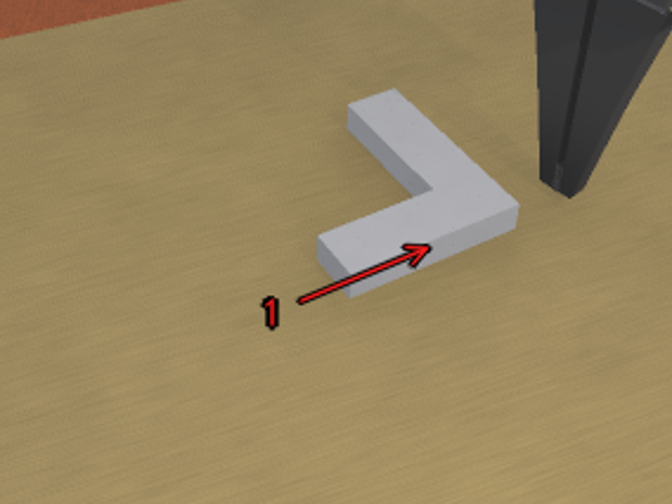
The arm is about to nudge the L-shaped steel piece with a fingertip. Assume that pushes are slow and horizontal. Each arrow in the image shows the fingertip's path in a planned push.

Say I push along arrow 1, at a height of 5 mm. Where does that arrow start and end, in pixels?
From [300, 301] to [426, 248]

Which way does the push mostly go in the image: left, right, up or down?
right

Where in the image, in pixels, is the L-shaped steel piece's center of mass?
[415, 192]

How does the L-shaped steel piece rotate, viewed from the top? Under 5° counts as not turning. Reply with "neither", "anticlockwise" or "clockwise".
anticlockwise
